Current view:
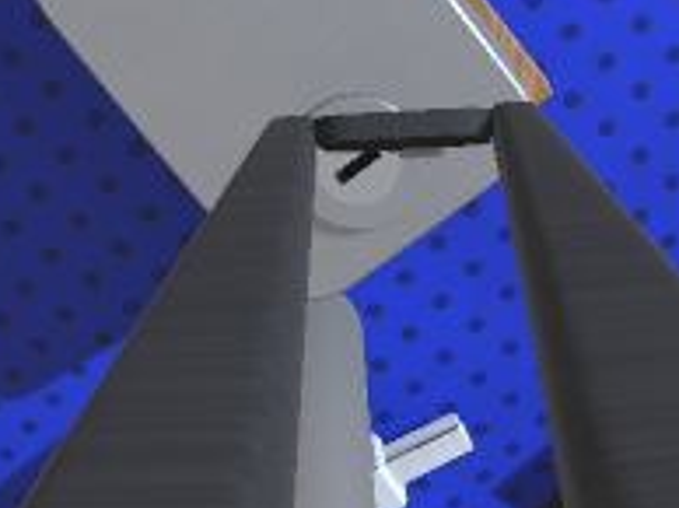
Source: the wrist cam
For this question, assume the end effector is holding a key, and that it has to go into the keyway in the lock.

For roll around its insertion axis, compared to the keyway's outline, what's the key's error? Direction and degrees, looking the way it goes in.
Clockwise 34°
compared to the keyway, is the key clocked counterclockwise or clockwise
clockwise
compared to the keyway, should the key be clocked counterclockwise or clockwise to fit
counterclockwise
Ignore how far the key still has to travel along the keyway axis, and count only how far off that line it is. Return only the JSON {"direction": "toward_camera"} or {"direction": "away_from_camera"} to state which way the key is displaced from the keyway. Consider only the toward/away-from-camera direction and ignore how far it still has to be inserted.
{"direction": "toward_camera"}
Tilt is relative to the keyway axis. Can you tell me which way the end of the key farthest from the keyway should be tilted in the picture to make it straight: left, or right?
Right
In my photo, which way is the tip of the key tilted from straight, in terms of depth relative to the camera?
Away from the camera
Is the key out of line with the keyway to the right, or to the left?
right
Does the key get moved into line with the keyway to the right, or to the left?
left
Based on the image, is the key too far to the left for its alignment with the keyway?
No
